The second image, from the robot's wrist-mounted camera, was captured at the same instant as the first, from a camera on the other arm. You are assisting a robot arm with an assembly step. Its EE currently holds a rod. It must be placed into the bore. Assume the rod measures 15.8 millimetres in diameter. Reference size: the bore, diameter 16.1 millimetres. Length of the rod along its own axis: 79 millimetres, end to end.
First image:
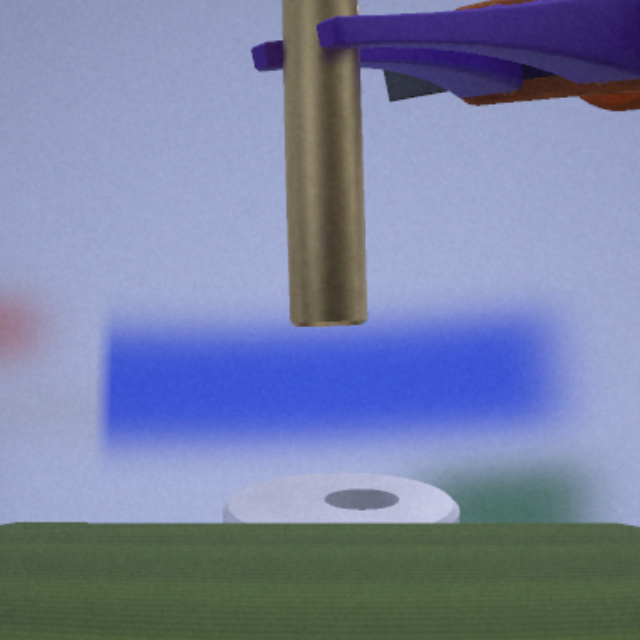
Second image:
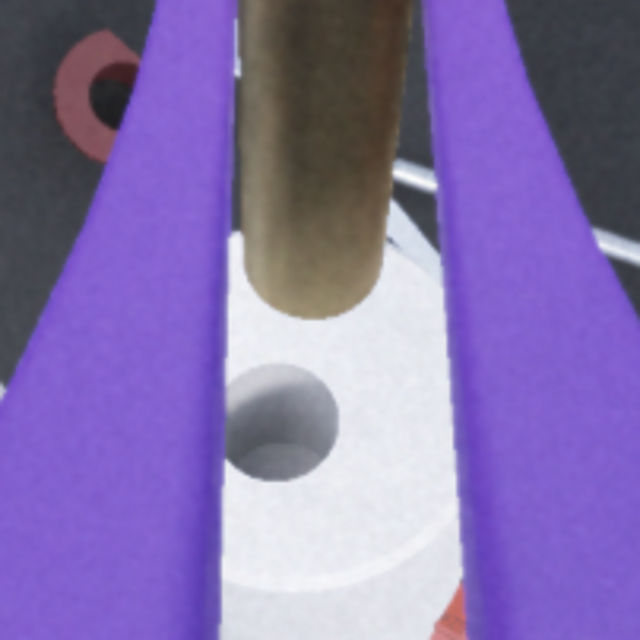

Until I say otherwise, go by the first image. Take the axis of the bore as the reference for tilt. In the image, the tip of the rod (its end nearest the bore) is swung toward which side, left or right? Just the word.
right
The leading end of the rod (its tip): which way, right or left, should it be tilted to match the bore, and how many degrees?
Left, 2°
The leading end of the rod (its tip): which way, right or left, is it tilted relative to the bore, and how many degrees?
Right, 2°
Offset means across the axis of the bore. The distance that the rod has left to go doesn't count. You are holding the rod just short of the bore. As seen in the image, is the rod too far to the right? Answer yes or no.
No
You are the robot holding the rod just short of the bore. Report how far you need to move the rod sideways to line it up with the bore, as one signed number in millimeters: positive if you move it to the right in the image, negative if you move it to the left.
+7 mm
